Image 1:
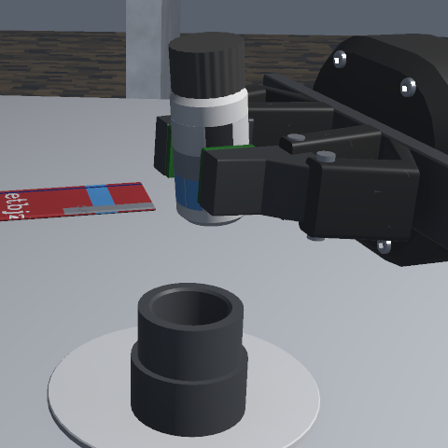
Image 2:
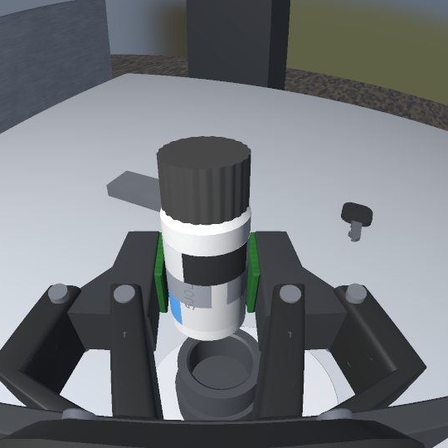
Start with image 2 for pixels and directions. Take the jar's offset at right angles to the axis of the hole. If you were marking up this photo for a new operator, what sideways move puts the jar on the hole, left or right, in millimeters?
Right, 4.0 mm
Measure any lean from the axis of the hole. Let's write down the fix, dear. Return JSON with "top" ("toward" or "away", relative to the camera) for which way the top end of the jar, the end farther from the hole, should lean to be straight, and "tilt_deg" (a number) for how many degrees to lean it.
{"top": "toward", "tilt_deg": 5}
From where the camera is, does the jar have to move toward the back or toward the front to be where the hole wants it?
back
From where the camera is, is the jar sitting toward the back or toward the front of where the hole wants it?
front
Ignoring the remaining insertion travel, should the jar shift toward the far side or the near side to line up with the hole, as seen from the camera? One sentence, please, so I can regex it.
It should shift toward the far side.
